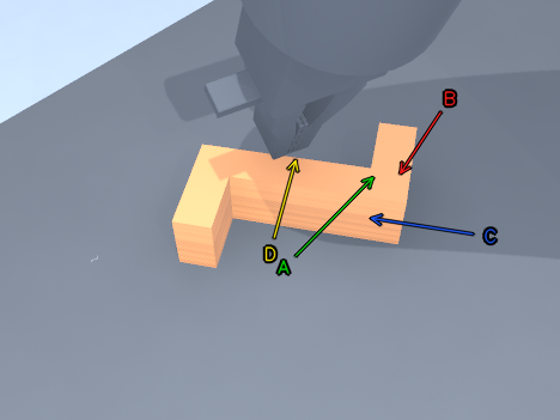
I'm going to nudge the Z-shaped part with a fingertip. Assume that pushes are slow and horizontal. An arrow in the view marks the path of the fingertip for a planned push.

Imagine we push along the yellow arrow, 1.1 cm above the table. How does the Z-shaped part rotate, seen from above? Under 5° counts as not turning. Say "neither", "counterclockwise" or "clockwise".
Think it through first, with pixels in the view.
The push goes from [274, 237] to [295, 160].
In the view, it goes mostly up.
The center of mass is at [299, 193]. Projected to the push's height, it's at [299, 199].
The push's line passes left of the center of mass.
Pushing up, left of the center of mass, turns it clockwise.
Answer: clockwise
